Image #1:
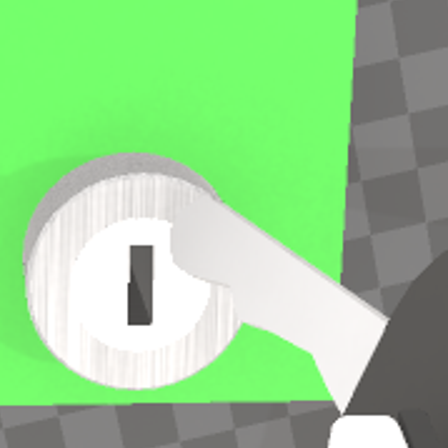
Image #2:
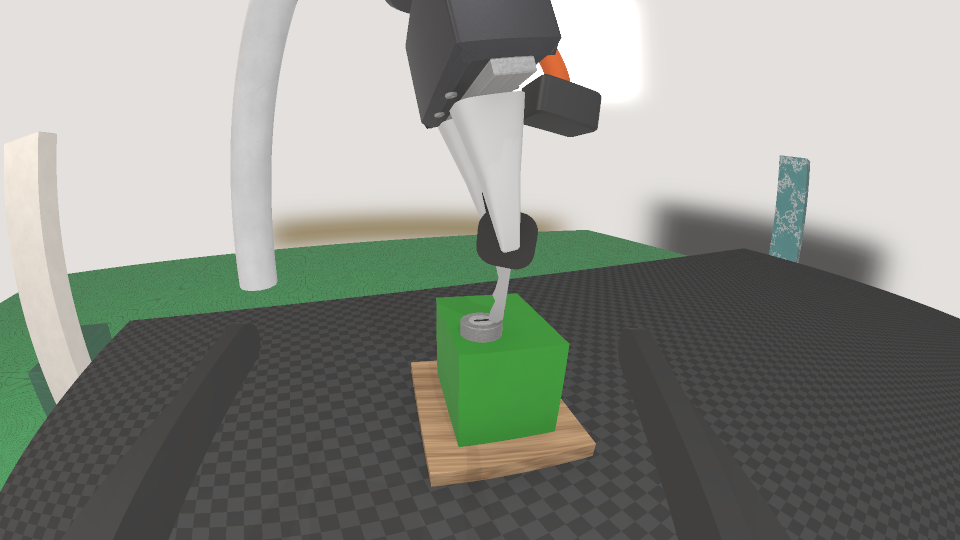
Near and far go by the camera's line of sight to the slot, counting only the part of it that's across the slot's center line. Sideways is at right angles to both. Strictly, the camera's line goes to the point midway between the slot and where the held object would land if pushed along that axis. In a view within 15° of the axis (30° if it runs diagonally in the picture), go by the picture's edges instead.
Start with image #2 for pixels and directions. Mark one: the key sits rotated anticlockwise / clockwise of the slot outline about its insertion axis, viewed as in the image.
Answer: clockwise
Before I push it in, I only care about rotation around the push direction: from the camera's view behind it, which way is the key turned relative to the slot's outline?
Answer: Clockwise
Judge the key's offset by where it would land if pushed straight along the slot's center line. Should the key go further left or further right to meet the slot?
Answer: left
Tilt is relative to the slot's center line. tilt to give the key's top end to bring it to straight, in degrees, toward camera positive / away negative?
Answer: -13°
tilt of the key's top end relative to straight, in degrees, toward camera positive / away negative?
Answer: +13°
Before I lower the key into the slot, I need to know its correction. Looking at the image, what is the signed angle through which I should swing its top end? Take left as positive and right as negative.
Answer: 4°
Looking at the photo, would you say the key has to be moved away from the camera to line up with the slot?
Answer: Yes
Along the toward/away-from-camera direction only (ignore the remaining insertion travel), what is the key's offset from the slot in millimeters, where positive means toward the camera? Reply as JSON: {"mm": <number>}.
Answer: {"mm": 2}
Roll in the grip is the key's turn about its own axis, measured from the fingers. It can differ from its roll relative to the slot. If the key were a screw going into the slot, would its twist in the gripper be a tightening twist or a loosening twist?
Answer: It would be a tightening twist of 26 degrees.
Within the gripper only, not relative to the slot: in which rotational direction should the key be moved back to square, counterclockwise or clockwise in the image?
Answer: Counterclockwise
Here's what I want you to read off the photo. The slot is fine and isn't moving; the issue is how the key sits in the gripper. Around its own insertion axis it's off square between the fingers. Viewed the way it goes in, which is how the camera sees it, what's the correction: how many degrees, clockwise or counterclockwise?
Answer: 26 degrees counterclockwise
